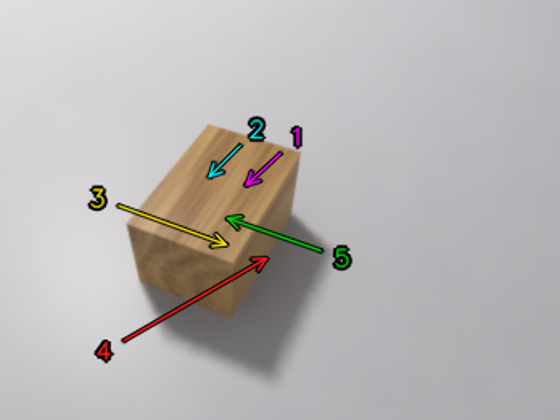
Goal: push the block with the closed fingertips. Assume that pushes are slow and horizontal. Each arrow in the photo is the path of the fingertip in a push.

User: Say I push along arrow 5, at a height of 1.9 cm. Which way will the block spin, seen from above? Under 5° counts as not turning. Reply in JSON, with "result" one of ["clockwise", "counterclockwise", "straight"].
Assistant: {"result": "straight"}
